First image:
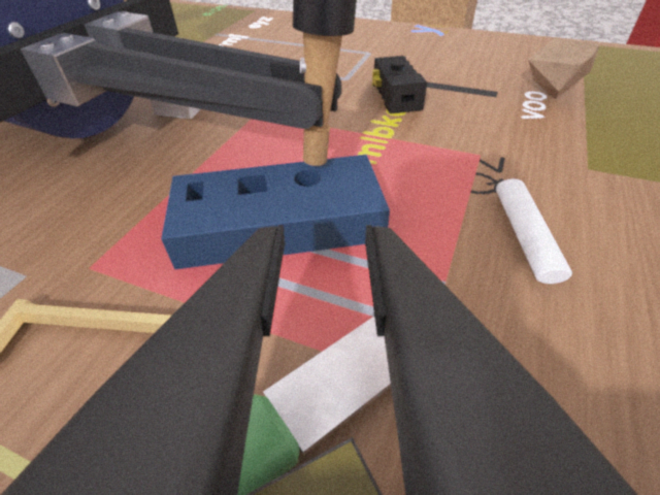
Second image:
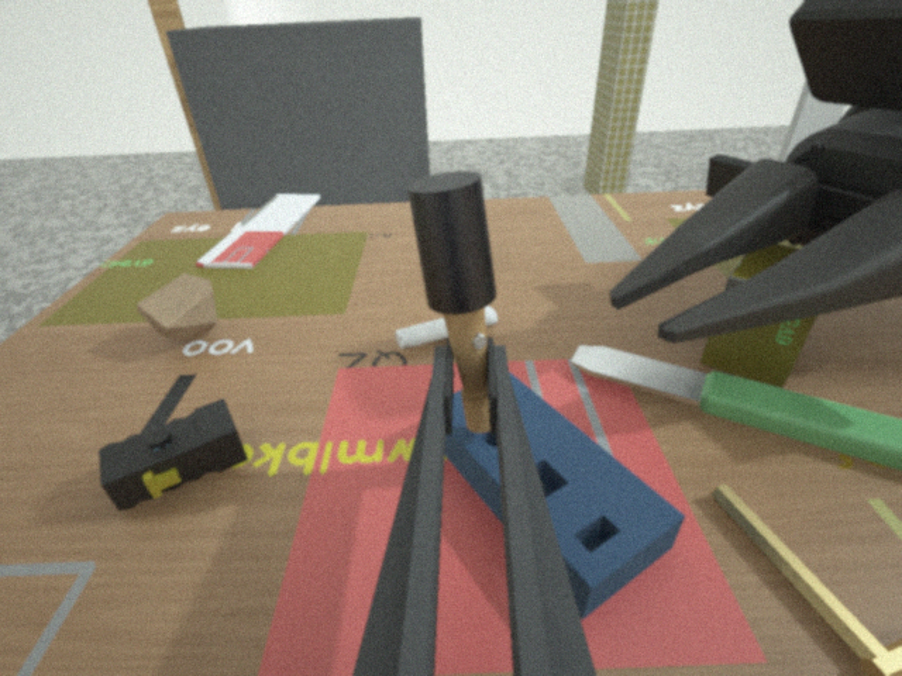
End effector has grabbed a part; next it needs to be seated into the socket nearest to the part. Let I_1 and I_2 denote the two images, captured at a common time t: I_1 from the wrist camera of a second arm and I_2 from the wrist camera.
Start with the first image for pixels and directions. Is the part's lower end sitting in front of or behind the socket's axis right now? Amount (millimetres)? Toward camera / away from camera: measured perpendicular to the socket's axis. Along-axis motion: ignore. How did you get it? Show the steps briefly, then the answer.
The first image: tip at (315, 159), socket at (307, 178)
The second image: tip at (480, 423), socket at (498, 435)
Let g be the gap along the axis, d the offset away from the first image's camera, and s the offset to the right in the first image
s ≈ 2.9 mm
In the first image it looks 5.9 mm out along the axis: 0.81 g + 0.58 d - 0.01 s = 5.9
In the second image it looks 3.0 mm out along the axis: 0.69 g - 0.4 d + 0.6 s = 3.0
Solving: g = 4.3 mm, d = 4.2 mm
=> Behind, 4.2 mm
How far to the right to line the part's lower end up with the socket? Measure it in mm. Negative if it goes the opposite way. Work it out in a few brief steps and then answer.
Tip at (315, 159), socket at (307, 178)
Gap along the axis ≈ 4.3 mm
Pushed straight in, it lands at (315, 170)
Its miss has a component of 8.4 px to the right
Scale that way ≈ 2.9 px/mm
Offset = 8.4 / 2.9 = 2.9 mm
=> -2.9
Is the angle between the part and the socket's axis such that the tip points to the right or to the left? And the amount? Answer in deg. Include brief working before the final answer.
Tip at (315, 159)
30 mm back along its center line: (320, 68)
If it were straight, that would be at (309, 71)
The difference has a component of 11.3 px to the right
At about 3.43 px/mm, that's 11.3 / 3.43 = 3.3 mm
Its tail end leans asin(3.3 / 30) = 6° that way, so its tip points to the left
=> Left, 6°
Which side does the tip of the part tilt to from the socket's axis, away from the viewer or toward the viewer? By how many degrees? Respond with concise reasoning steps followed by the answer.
Tip at (315, 159)
30 mm back along its center line: (320, 68)
If it were straight, that would be at (309, 71)
The difference has a component of 3.0 px away from the viewer
At about 1.39 px/mm, that's 3.0 / 1.39 = 2.2 mm
Its tail end leans asin(2.2 / 30) = 4° that way, so its tip points toward the viewer
=> Toward, 4°
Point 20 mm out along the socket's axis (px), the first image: (303, 124)
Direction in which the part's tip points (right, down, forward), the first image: [-0.08, 0.75, 0.65]
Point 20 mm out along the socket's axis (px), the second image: (500, 382)
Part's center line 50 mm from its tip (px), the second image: (456, 262)
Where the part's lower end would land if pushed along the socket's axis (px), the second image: (480, 434)
